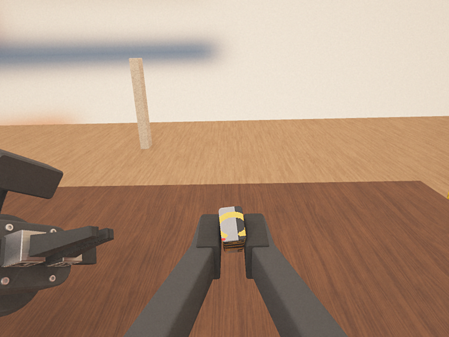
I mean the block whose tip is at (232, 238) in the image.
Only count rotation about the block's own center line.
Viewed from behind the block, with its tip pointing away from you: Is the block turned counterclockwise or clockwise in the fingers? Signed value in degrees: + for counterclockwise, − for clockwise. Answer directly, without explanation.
6
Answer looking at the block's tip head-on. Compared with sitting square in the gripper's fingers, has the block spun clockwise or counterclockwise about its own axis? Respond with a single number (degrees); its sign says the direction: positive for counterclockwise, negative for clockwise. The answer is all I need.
-6
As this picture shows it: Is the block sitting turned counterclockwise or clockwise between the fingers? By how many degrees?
6° counterclockwise
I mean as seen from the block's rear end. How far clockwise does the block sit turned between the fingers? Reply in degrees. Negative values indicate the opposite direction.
-6
